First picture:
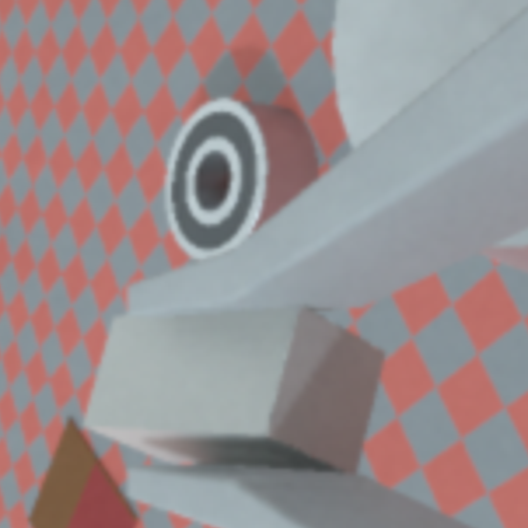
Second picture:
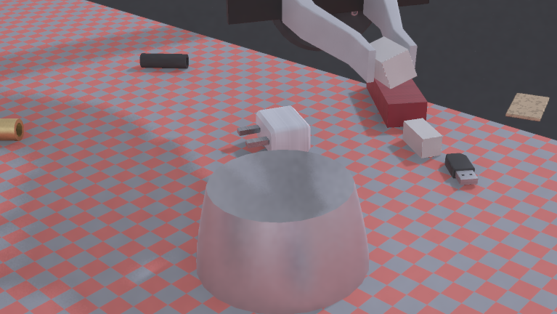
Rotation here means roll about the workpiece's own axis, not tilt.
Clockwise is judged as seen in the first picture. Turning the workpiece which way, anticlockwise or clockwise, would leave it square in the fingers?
Anticlockwise

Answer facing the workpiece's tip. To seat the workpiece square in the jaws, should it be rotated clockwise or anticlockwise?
Clockwise

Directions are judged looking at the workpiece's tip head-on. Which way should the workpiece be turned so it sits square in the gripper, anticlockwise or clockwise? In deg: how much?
20° clockwise
